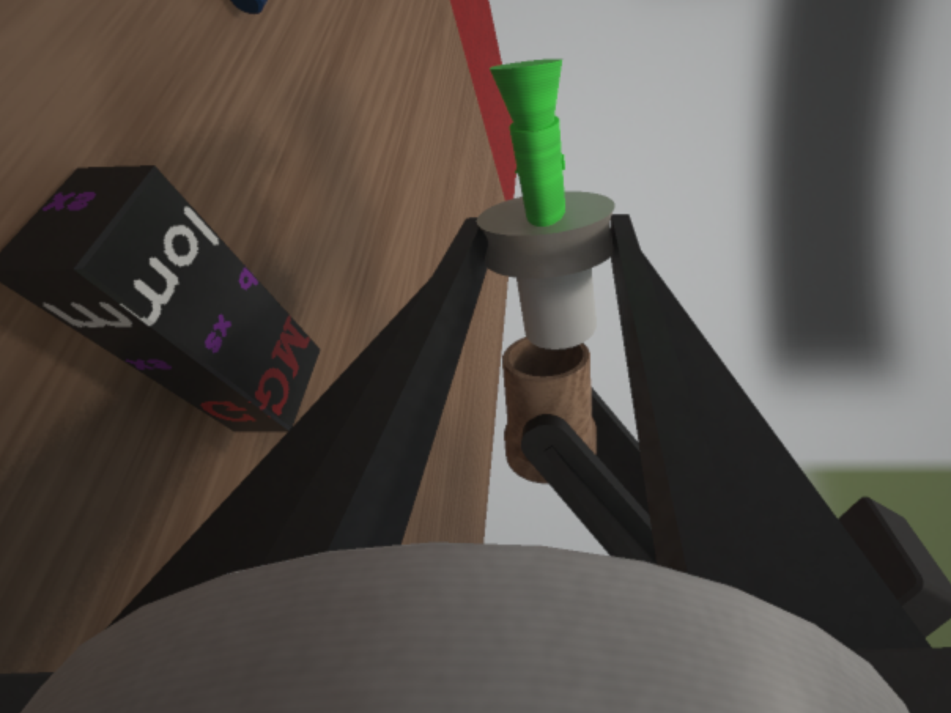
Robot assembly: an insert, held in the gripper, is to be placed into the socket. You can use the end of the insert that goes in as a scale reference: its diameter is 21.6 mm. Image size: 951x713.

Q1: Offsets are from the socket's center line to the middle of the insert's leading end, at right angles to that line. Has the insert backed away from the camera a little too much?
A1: No

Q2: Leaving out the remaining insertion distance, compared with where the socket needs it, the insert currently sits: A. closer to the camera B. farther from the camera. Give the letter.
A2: A

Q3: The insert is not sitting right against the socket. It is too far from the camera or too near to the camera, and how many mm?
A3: Too near to the camera, by 3 mm.

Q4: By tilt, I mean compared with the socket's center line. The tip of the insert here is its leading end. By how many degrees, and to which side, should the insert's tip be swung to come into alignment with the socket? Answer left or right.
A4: 5 degrees, left

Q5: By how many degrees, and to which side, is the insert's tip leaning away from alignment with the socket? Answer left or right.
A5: 5 degrees, right

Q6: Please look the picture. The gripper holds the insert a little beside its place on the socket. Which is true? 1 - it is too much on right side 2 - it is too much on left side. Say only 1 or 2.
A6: 1

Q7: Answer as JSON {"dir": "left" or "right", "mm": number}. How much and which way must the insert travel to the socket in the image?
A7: {"dir": "left", "mm": 5}

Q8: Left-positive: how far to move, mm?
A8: 5 mm
